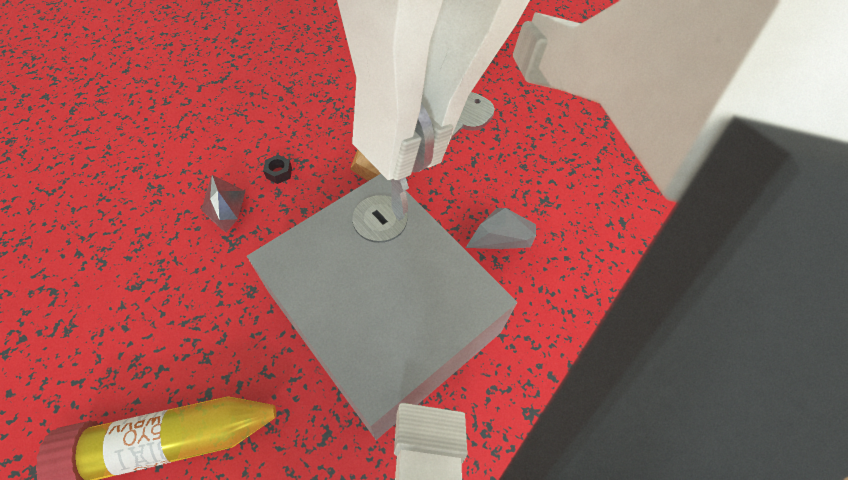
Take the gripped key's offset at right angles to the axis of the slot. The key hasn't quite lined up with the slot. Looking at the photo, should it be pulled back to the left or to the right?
It should be pulled back to the left.
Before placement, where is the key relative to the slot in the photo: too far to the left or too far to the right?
It's too far to the right.
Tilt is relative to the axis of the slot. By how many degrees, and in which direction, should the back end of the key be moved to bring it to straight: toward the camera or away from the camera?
3°, toward the camera
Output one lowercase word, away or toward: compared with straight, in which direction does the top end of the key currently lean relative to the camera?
away
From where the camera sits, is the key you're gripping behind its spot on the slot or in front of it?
In front
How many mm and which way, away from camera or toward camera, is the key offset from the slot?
8.9 mm toward the camera.
